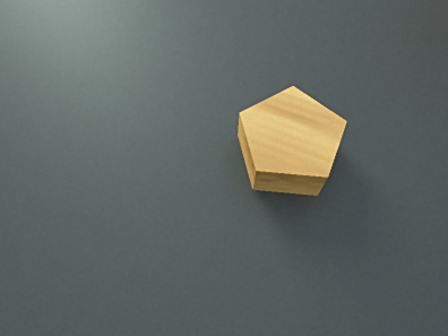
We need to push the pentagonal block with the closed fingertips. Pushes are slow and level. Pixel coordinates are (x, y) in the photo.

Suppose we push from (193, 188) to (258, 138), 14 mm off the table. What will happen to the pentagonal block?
It slides, and turns clockwise by about 15° (seen from above).
